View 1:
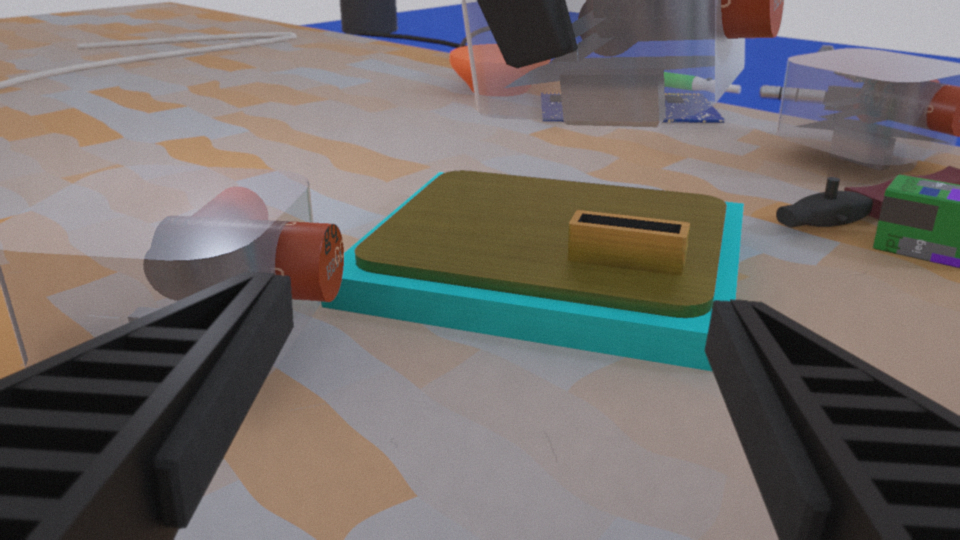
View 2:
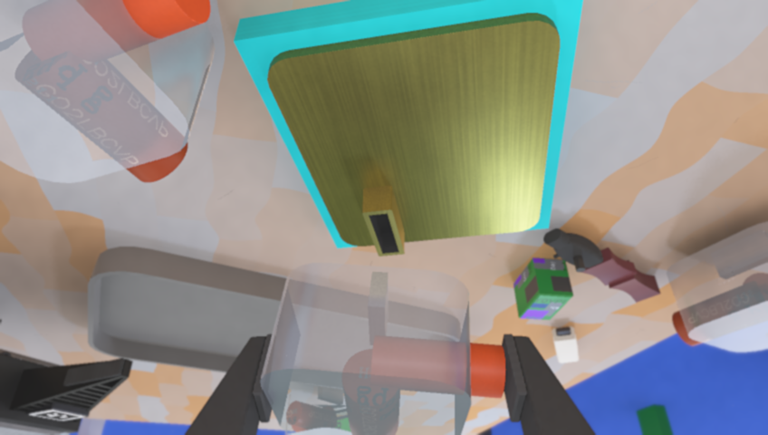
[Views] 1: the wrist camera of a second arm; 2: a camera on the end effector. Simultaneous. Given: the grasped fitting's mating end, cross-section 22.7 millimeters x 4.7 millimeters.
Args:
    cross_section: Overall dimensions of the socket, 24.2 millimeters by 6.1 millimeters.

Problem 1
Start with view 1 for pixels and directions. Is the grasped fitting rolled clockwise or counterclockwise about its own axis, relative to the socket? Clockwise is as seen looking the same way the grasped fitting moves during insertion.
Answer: Clockwise
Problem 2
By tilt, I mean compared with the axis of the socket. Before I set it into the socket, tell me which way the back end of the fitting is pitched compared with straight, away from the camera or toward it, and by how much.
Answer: Toward the camera by 3°
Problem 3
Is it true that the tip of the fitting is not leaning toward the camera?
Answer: Yes
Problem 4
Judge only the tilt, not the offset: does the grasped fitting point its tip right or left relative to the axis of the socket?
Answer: Right
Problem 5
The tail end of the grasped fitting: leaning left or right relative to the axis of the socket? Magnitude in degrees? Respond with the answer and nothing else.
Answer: Left, 7°
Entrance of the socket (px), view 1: (629, 223)
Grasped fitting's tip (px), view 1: (613, 123)
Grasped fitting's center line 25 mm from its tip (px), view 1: (606, 10)
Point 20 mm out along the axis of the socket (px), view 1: (635, 142)
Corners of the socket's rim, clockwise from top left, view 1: (582, 213), (682, 224), (679, 234), (577, 222)
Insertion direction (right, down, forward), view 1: [0.01, 0.91, 0.42]
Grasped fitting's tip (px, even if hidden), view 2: (380, 292)
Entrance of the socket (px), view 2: (384, 234)
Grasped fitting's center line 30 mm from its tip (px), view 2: (369, 389)
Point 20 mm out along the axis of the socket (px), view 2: (384, 287)
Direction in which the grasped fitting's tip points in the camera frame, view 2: [0.09, -0.76, 0.65]
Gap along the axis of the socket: 24.1 mm
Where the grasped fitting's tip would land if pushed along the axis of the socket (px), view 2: (381, 226)
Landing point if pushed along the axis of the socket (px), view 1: (607, 220)
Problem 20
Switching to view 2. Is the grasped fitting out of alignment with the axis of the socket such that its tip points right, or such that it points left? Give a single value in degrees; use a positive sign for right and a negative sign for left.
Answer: 5
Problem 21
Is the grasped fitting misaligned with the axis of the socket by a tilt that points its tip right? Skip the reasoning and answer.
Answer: Yes
